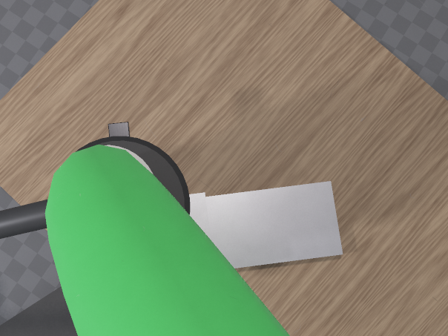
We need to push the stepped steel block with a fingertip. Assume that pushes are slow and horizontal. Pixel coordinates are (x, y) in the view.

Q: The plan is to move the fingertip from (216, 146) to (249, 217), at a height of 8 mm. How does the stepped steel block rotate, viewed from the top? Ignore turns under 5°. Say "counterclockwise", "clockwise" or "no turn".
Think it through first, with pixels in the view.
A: In the view, it goes mostly down.
The center of mass is at (223, 231).
The push's line passes right of the center of mass.
Pushing down, right of the center of mass, turns it clockwise.
Answer: clockwise
